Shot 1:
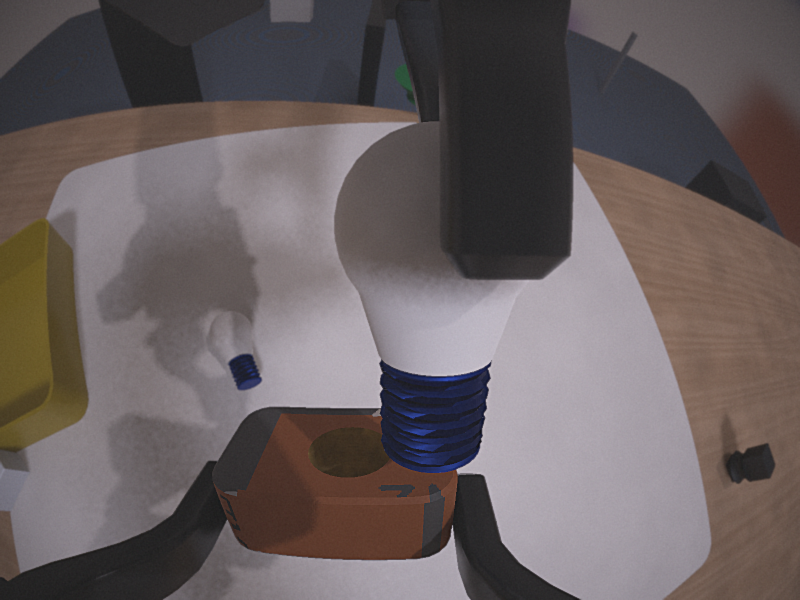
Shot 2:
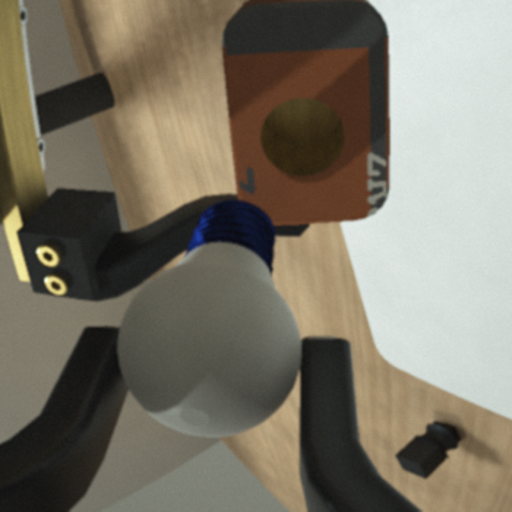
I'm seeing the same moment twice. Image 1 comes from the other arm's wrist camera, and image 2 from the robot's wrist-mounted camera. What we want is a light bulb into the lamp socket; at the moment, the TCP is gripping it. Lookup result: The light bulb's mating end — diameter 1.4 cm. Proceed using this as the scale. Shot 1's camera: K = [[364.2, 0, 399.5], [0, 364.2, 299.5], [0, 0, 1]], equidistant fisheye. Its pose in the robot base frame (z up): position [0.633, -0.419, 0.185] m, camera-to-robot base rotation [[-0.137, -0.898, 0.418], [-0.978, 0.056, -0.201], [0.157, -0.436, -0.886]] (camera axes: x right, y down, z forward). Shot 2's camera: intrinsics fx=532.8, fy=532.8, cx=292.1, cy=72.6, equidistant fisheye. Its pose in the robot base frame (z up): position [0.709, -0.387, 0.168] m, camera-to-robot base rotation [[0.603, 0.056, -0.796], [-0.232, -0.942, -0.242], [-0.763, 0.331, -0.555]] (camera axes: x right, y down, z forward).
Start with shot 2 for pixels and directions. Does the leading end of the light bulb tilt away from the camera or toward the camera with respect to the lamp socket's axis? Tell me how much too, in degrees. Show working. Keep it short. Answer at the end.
Leading end at (236, 232)
30 mm back along its center line: (208, 354)
If it were straight, that would be at (209, 353)
The difference has a component of 1.0 px away from the camera
At about 5.32 px/mm, that's 1.0 / 5.32 = 0.2 mm
Its back end leans asin(0.2 / 30) = 0° that way
=> 0°
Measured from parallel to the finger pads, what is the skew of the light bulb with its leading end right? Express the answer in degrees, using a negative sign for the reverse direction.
0
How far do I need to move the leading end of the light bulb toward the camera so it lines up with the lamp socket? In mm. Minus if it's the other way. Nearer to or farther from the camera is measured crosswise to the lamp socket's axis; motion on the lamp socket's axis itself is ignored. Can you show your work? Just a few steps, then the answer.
Shot 2: leading end at (236, 232), lamp socket at (302, 138)
Shot 1: leading end at (431, 443), lamp socket at (349, 450)
Let g be the gap along the axis, d the offset away from shot 2's camera, and s the offset to the right in shot 2
s ≈ -9.3 mm
In shot 2 it looks 16.5 mm out along the axis: 0.37 g + 0.92 d + 0.12 s = 16.5
In shot 1 it looks -0.2 mm out along the axis: 0.79 g - 0.2 d + 0.57 s = -0.2
Solving: g = 10.3 mm, d = 15.0 mm
=> 15.0
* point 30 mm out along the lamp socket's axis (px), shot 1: (338, 285)
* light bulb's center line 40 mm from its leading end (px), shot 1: (439, 128)
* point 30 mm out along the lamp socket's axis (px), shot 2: (301, 224)
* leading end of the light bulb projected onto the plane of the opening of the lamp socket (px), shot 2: (242, 203)
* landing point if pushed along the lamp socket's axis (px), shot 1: (428, 495)
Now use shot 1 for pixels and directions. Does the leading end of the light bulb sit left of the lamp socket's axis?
no
